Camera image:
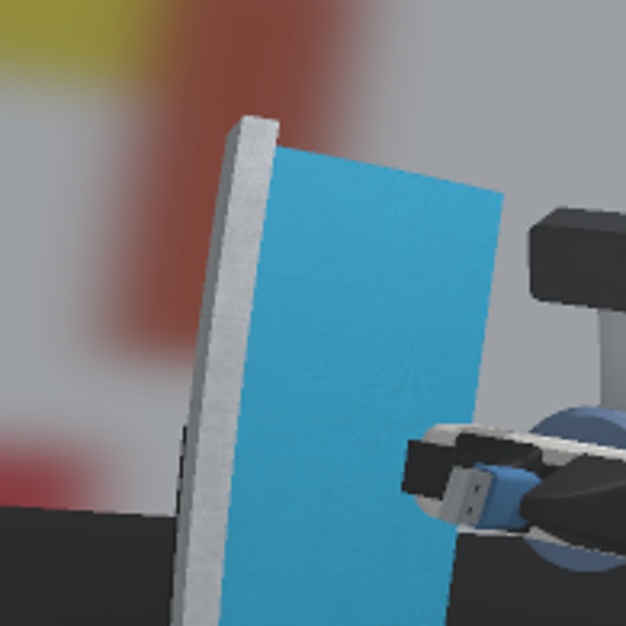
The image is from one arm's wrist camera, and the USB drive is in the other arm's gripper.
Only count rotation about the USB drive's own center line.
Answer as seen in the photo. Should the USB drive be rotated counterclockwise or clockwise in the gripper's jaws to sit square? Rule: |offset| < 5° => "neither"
counterclockwise
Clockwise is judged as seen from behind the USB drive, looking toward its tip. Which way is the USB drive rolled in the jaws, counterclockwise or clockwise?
counterclockwise
